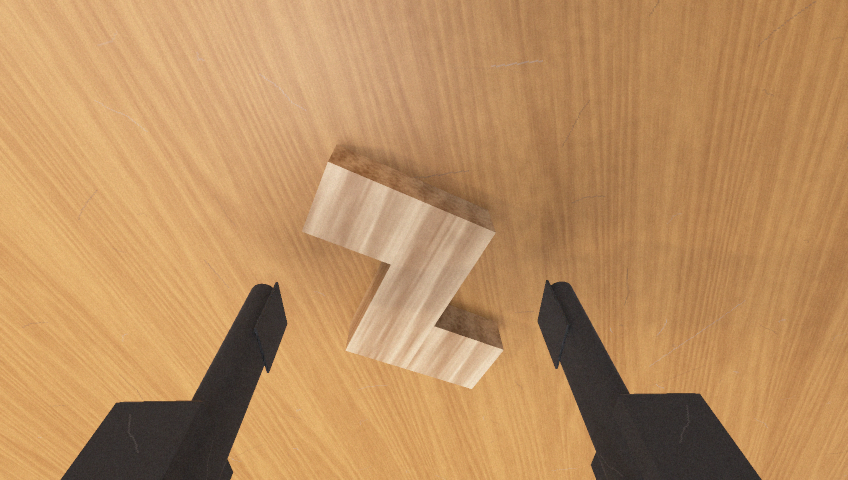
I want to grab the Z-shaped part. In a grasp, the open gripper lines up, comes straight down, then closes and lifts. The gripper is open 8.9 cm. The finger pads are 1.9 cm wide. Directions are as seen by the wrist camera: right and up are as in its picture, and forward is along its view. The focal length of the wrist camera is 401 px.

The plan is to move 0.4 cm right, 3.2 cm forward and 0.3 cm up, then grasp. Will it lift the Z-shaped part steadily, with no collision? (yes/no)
yes
